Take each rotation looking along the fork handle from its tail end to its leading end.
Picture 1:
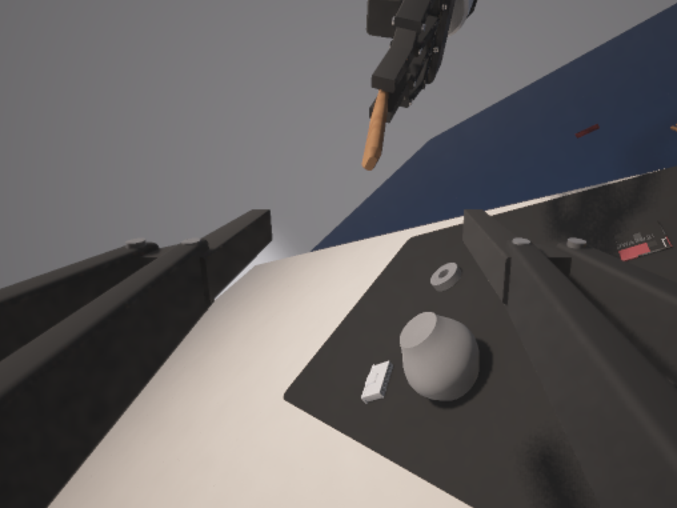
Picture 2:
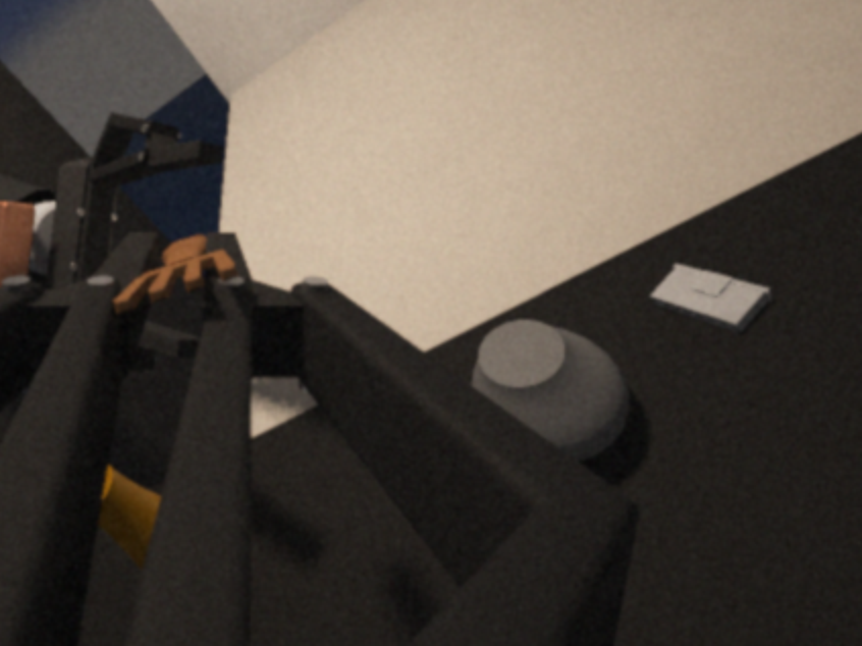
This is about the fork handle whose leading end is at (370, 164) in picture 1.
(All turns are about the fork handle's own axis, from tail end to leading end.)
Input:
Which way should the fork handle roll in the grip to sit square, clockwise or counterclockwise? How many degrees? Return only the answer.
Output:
clockwise, 17°

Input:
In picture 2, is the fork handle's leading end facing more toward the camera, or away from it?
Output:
away

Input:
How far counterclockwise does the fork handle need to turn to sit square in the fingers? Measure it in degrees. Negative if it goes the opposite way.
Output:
-17

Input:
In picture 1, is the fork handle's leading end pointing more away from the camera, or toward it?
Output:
toward
